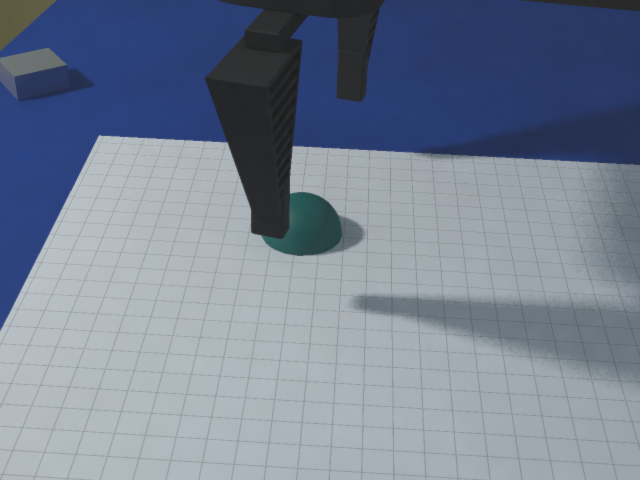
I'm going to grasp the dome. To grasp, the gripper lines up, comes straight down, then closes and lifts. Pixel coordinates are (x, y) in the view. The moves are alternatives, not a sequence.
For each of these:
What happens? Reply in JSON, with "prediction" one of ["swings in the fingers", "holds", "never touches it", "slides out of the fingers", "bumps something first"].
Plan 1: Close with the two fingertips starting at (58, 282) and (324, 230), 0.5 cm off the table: {"prediction": "bumps something first"}
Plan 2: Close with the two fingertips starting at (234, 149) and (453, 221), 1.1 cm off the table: {"prediction": "never touches it"}
